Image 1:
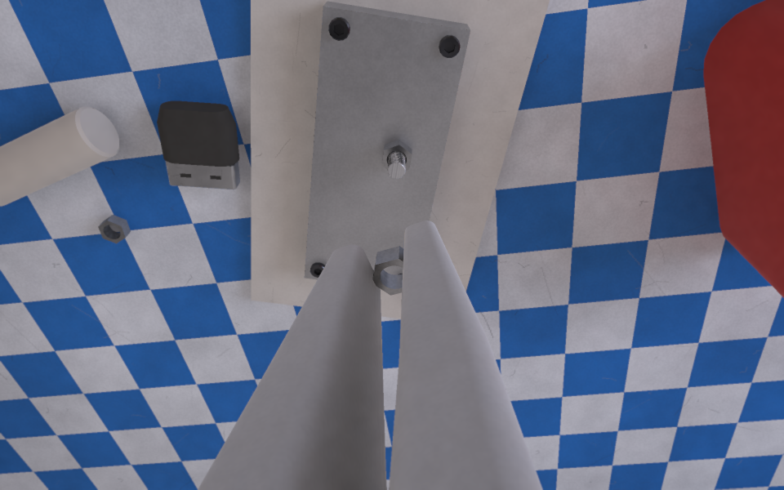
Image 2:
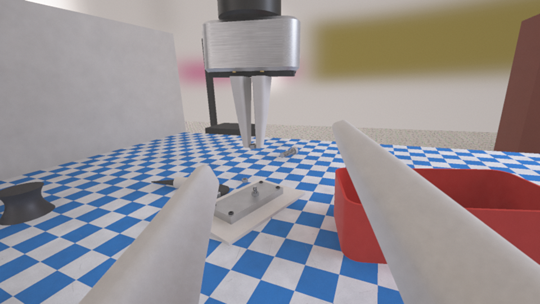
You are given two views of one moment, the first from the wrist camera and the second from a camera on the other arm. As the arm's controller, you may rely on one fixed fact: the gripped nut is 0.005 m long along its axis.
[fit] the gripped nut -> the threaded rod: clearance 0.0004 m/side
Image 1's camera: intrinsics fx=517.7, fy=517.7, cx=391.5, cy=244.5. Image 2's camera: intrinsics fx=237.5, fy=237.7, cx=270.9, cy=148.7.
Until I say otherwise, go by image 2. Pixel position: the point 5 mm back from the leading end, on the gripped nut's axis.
(252, 144)
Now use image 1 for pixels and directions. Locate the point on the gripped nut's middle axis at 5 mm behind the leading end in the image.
(394, 277)
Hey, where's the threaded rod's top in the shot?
(396, 171)
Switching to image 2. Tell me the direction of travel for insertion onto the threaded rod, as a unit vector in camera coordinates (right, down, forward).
[0.04, 0.96, 0.26]
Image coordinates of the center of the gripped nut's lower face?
(253, 148)
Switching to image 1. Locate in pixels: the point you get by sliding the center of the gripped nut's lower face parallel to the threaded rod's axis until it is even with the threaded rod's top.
(397, 167)
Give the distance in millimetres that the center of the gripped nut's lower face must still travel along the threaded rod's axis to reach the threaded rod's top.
54.5 mm
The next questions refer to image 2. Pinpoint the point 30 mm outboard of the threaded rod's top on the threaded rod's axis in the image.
(253, 165)
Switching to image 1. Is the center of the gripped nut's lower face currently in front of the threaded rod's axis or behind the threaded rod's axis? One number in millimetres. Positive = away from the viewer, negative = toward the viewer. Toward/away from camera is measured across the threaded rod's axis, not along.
-1.4
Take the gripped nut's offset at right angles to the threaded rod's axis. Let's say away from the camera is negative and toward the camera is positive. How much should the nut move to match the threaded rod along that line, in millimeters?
-1.4 mm
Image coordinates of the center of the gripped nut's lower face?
(395, 263)
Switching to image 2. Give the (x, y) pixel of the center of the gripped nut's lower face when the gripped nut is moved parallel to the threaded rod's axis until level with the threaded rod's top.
(255, 185)
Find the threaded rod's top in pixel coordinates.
(254, 186)
